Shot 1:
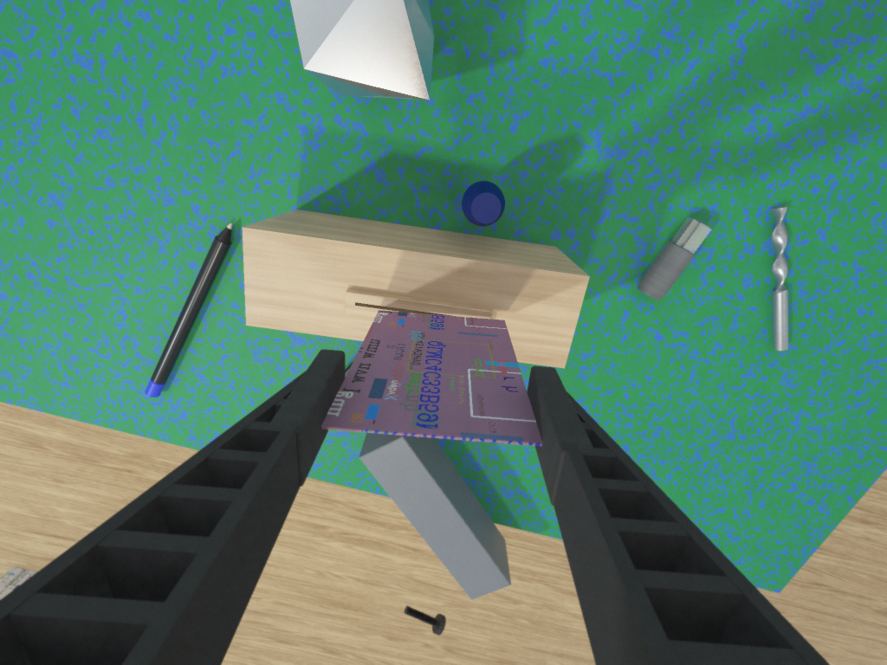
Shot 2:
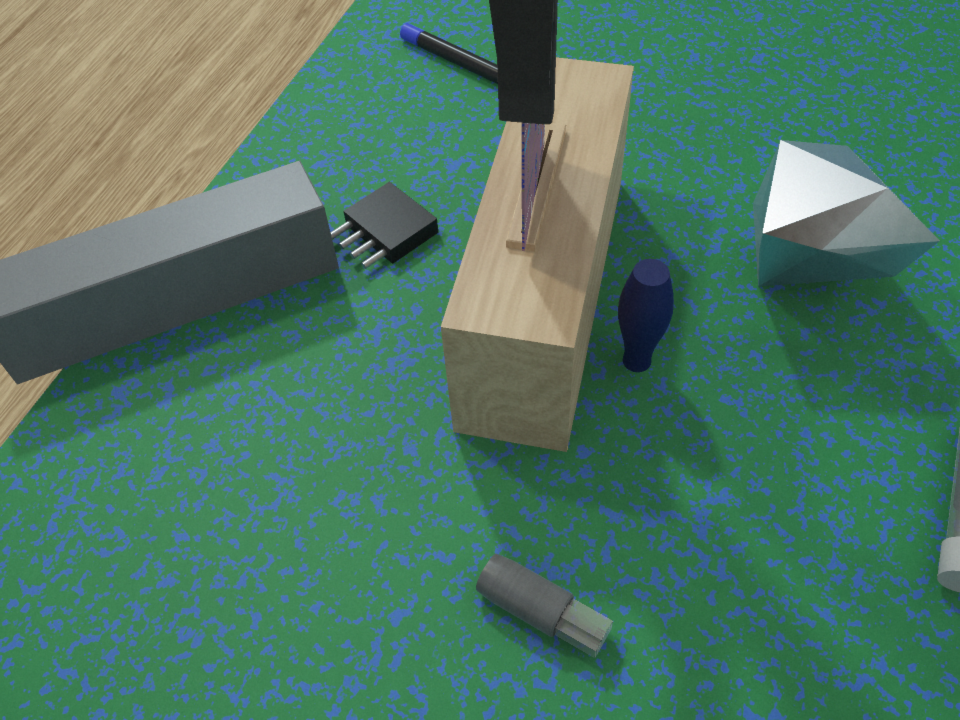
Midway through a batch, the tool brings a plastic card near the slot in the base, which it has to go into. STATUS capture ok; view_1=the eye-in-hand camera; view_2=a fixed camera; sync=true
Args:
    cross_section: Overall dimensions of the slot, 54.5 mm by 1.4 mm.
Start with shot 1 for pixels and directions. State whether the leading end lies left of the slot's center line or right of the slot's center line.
right
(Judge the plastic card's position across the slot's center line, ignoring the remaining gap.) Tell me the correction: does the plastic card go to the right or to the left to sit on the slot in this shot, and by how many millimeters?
To the left, 10.3 millimeters
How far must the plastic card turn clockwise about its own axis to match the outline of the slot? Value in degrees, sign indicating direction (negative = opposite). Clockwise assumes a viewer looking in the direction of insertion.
3
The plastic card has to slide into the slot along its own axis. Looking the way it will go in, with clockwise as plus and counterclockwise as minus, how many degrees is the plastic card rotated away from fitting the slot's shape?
-3°
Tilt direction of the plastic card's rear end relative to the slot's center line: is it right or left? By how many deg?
0°
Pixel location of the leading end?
[441, 315]
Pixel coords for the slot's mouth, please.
[417, 312]
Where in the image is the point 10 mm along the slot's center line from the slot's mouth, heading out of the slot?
[416, 320]
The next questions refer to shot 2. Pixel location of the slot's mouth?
[537, 179]
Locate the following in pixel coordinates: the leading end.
[533, 195]
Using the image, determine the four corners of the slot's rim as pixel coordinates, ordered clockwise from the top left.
[548, 131], [552, 131], [525, 231], [521, 230]
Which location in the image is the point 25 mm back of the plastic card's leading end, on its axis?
[534, 140]
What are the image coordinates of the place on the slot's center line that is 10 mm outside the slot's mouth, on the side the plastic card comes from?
[537, 158]
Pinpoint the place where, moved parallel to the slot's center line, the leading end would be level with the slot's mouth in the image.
[533, 199]
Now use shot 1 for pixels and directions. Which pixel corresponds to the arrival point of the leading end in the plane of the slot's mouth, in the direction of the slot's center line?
[441, 314]
